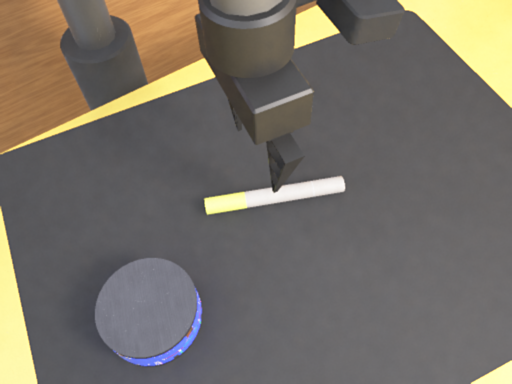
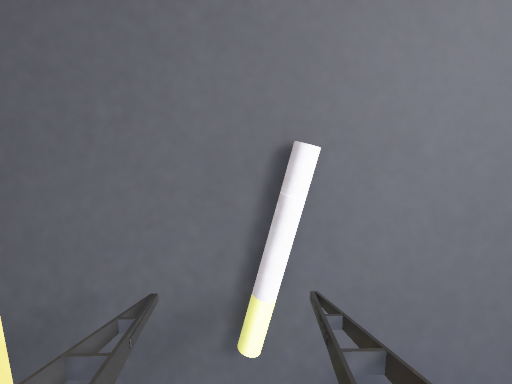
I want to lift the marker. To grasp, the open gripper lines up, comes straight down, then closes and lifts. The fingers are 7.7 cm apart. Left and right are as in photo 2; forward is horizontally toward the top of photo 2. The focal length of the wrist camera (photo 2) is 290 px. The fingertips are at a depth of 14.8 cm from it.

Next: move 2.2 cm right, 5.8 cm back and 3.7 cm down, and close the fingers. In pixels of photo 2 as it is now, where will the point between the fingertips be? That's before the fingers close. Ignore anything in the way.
(272, 345)

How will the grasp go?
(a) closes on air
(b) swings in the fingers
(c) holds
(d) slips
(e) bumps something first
c

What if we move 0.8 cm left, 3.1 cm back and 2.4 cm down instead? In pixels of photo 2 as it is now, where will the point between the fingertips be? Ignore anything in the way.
(223, 322)

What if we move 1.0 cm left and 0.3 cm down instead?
(214, 293)

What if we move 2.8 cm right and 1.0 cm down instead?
(287, 285)

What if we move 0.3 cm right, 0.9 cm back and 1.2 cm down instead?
(240, 300)

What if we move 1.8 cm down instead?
(236, 279)

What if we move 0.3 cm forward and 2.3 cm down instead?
(236, 269)

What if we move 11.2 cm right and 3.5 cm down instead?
(413, 265)
